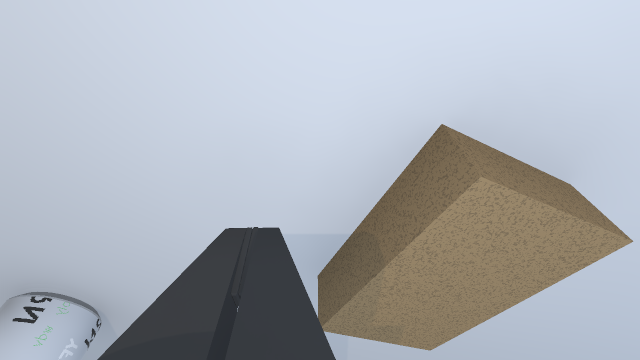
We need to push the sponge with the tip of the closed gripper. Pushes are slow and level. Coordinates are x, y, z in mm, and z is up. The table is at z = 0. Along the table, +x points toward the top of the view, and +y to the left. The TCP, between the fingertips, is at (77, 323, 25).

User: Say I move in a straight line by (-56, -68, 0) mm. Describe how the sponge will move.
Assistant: It slides, and turns counterclockwise by about 35° (seen from above).
